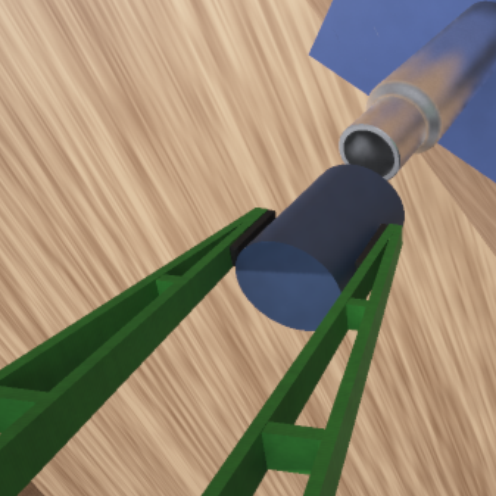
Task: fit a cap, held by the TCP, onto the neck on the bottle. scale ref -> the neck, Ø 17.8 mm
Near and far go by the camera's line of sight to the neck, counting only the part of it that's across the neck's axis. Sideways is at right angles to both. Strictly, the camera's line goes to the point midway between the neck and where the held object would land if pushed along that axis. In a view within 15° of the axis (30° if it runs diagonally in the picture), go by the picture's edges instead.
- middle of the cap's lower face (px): (360, 205)
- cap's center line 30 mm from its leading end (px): (292, 284)
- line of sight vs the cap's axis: 43 degrees
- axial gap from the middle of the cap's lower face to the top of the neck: 22.3 mm
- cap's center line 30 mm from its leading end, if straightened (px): (292, 284)
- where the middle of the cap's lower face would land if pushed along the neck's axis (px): (398, 161)
